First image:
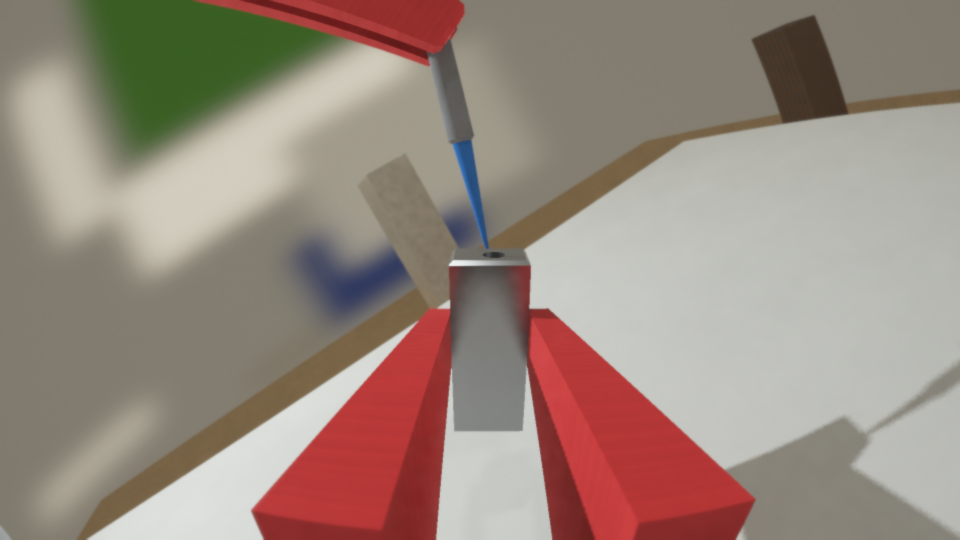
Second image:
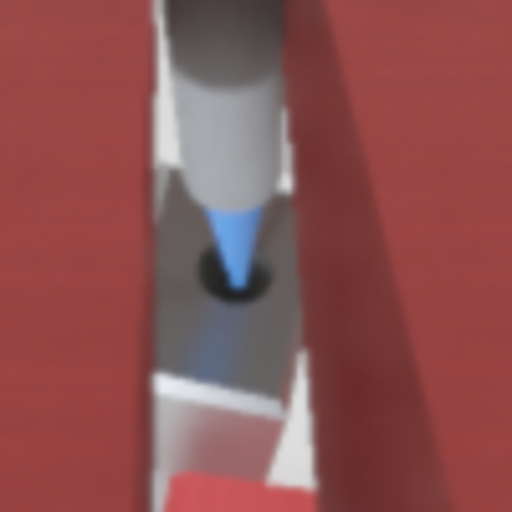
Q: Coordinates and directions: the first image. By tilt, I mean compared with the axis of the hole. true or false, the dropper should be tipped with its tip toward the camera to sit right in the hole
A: false

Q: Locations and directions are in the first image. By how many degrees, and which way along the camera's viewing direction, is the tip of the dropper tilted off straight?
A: 4.7° toward the camera

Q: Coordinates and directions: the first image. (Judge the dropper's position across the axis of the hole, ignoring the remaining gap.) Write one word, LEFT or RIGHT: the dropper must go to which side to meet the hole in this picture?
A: RIGHT

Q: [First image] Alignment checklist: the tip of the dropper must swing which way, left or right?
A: left

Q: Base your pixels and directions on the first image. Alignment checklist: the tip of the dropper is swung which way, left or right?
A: right

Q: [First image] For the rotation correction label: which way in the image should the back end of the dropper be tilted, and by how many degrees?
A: Right, 13.3°
